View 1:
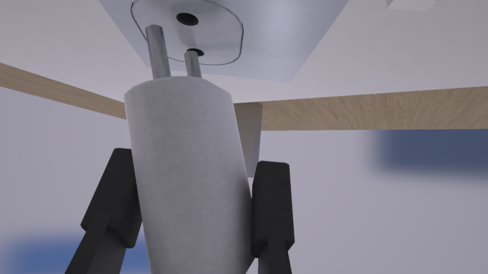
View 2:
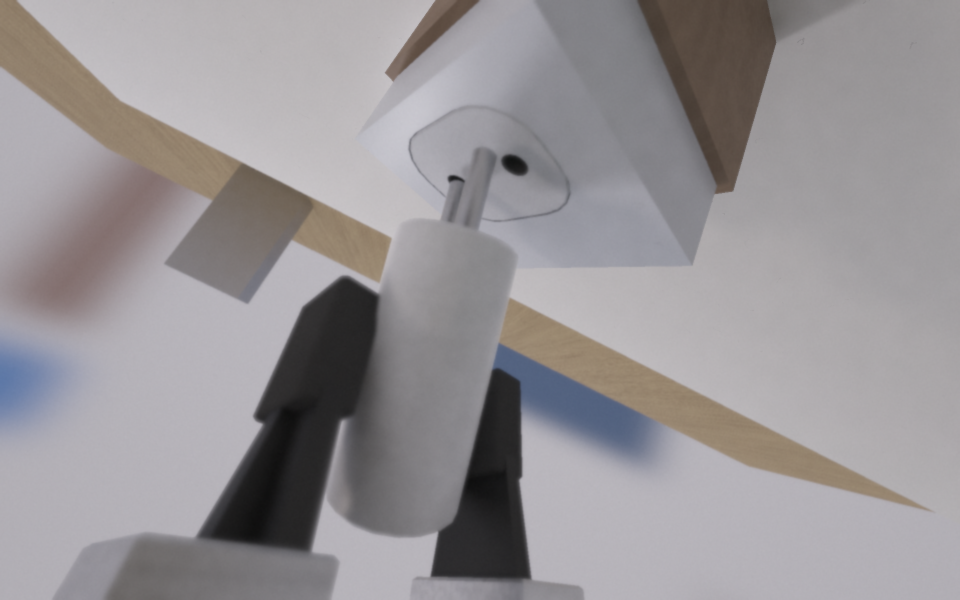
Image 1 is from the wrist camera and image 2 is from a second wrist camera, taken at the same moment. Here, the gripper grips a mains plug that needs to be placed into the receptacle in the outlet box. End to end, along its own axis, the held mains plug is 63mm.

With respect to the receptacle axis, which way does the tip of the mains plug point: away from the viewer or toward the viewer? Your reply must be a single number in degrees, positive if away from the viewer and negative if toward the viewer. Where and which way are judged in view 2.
-9.4
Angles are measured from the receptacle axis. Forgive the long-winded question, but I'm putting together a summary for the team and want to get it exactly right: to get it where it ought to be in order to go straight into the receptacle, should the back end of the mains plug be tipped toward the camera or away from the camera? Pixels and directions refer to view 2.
Toward
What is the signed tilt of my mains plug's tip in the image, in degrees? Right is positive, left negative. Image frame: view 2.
-13.4°
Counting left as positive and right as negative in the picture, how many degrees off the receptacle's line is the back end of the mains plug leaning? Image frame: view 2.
-13.4°
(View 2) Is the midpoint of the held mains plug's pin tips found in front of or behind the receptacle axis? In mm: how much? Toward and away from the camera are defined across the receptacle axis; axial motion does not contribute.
4.1 mm in front
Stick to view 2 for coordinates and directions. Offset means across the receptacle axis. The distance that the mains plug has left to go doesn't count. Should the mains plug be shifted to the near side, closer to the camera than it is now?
No
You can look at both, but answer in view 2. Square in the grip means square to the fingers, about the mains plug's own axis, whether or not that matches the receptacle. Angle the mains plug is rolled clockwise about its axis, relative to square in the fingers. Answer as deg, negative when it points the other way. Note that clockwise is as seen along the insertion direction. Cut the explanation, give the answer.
-20.1
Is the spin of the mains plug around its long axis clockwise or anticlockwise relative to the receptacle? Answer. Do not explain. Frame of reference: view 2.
anticlockwise
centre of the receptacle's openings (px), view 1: (192, 37)
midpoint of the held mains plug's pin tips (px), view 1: (174, 41)
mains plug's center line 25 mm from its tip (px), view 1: (189, 126)
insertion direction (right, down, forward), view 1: [0.09, -0.98, 0.16]
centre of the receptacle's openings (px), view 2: (484, 175)
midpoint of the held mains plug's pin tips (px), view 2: (471, 169)
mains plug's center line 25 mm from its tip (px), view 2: (440, 288)
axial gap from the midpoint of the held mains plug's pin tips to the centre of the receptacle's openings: 3.1 mm
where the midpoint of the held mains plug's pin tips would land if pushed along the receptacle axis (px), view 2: (477, 158)
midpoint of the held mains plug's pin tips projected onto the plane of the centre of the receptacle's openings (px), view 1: (175, 31)
